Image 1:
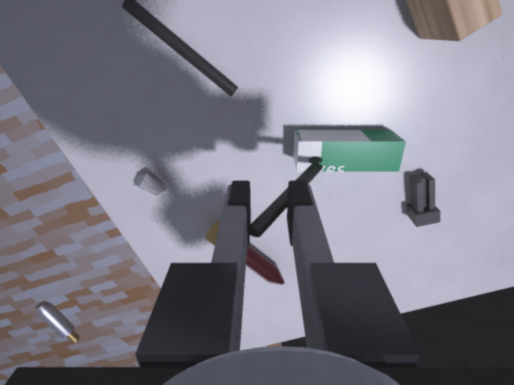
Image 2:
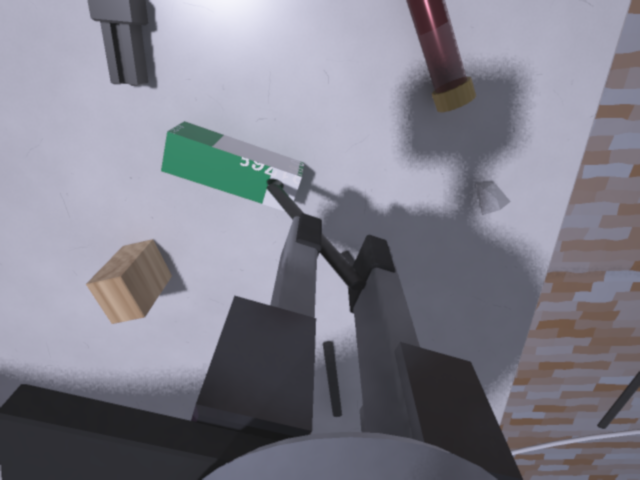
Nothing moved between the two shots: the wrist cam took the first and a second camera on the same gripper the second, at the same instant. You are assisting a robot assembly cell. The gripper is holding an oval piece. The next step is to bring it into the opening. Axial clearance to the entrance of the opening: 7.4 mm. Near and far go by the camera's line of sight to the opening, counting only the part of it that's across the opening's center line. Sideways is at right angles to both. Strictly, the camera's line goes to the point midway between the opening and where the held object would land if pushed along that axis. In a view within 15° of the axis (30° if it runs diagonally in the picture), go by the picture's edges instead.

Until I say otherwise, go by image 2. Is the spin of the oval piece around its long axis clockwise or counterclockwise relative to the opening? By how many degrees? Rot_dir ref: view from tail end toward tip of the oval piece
0°
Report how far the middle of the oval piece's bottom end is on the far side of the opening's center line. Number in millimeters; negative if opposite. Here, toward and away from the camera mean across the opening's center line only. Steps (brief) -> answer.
Image 2: tip at [273, 187], opening at [275, 184]
Image 1: tip at [317, 165], opening at [315, 160]
Let g be the gap along the axis, d the offset away from image 2's camera, and s the offset to the right in image 2
s ≈ -0.2 mm
In image 2 it looks 1.9 mm out along the axis: 0.36 g + 0.93 d = 1.9
In image 1 it looks 3.8 mm out along the axis: 0.41 g - 0.82 d - 0.41 s = 3.8
Solving: g = 7.4 mm, d = -0.8 mm
Answer: -0.8
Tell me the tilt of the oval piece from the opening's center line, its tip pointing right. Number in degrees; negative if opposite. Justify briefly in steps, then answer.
Tip at [273, 187]
50 mm back along its center line: [320, 241]
If it were straight, that would be at [257, 233]
The difference has a component of 62.7 px right
At about 2.57 px/mm, that's 62.7 / 2.57 = 24.4 mm
Its tail end leans asin(24.4 / 50) = 29° that way, so its tip points left
Answer: -29
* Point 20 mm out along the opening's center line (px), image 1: [320, 173]
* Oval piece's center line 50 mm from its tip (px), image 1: [282, 202]
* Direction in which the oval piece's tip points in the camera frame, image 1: [0.49, -0.44, 0.75]
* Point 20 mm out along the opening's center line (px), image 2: [270, 198]
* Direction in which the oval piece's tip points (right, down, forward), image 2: [-0.47, -0.53, 0.70]
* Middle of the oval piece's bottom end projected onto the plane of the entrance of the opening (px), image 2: [275, 182]
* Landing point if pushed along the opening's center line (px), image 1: [315, 161]
